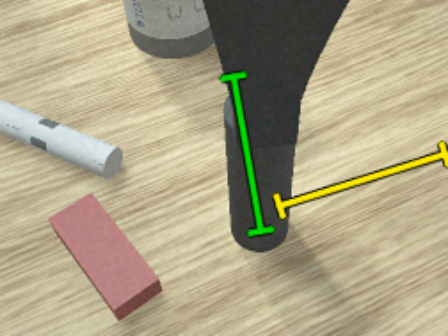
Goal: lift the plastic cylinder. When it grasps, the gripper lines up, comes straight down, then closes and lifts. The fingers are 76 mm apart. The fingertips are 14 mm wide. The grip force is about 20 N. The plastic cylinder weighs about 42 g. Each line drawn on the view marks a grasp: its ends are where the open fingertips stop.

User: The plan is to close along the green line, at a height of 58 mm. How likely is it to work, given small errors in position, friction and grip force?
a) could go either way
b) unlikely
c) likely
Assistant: c
